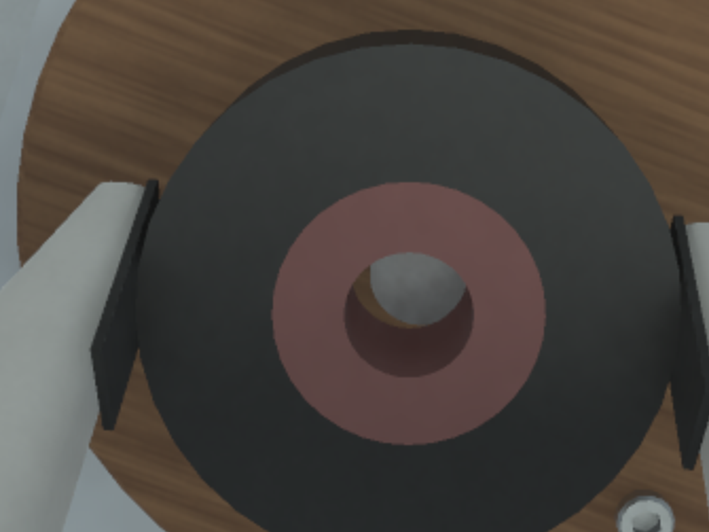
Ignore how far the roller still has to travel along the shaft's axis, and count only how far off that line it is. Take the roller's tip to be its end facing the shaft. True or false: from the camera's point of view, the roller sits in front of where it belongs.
True
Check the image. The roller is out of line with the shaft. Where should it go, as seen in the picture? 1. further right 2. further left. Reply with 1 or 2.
1
